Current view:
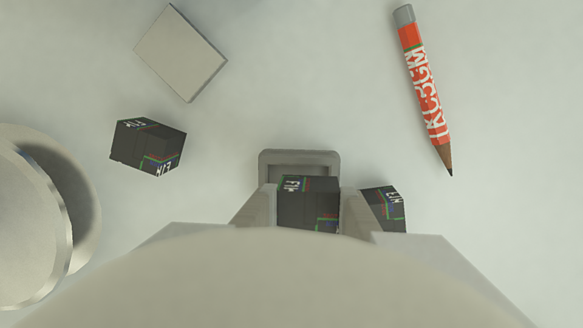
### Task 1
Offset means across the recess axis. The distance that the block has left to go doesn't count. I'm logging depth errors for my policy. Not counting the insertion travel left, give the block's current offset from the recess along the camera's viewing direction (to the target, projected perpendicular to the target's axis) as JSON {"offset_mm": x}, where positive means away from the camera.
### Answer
{"offset_mm": -1.7}
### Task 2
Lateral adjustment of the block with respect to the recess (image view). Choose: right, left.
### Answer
Left
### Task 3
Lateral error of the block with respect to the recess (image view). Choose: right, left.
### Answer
Right
